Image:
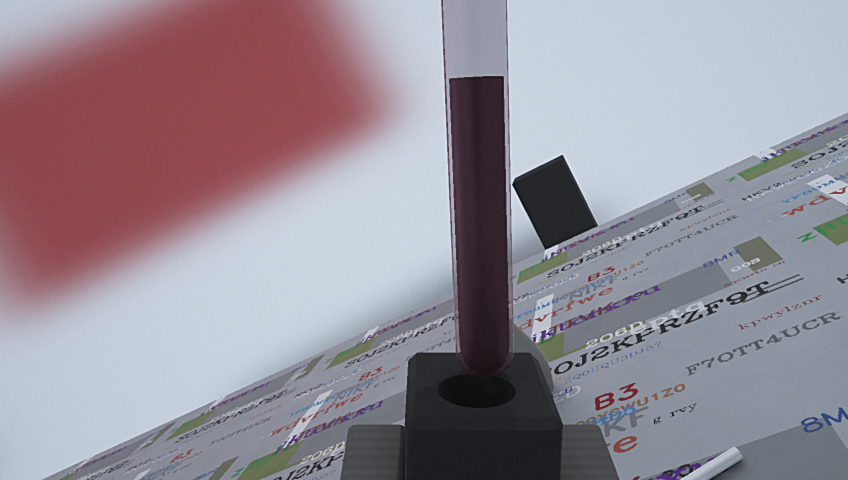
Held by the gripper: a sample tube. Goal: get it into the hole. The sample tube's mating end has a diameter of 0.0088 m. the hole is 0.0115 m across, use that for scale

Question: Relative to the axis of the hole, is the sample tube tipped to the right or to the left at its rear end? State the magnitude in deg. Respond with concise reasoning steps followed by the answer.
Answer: Tip at (485, 376)
50 mm back along its center line: (475, 36)
If it were straight, that would be at (492, 35)
The difference has a component of 17.8 px to the left
At about 7.37 px/mm, that's 17.8 / 7.37 = 2.4 mm
Its rear end leans asin(2.4 / 50) = 3° that way, so its tip points to the right
So: Left, 3 degrees

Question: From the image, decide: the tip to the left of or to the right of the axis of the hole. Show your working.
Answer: Tip at (485, 376), hole at (476, 389)
Gap along the axis ≈ 0.2 mm
Pushed straight in, it lands at (485, 377)
Its miss has a component of 8.5 px to the right
Scale that way ≈ 6.7 px/mm
Offset = 8.5 / 6.7 = 1.3 mm
So: Right

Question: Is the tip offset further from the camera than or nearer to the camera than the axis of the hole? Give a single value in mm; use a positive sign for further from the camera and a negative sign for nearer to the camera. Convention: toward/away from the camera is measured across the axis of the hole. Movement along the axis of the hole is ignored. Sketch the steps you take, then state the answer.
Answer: Tip at (485, 376), hole at (476, 389)
Gap along the axis ≈ 0.2 mm
Pushed straight in, it lands at (485, 377)
Its miss has a component of 12.9 px further from the camera
Scale that way ≈ 2.85 px/mm
Offset = 12.9 / 2.85 = 4.5 mm
So: 4.5

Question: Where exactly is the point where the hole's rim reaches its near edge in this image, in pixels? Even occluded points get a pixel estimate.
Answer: (476, 407)

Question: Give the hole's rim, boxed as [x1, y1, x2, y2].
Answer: [437, 373, 516, 407]

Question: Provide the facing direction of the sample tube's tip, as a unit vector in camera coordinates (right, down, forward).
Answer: [0.05, 0.97, 0.24]
